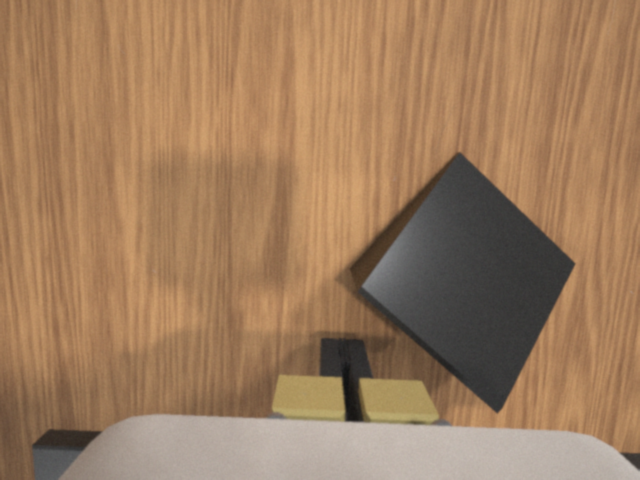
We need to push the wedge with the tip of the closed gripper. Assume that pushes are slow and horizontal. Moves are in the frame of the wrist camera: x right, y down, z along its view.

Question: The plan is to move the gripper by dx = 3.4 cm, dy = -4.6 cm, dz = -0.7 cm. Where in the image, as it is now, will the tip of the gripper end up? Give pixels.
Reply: [444, 234]

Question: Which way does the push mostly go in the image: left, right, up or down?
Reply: up

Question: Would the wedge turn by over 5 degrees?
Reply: Yes

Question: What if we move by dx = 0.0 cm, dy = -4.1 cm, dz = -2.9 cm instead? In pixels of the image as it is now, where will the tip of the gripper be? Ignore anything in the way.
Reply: [346, 252]

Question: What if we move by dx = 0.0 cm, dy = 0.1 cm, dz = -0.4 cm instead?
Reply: [341, 371]

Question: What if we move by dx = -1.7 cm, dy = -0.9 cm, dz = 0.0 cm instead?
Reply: [291, 339]
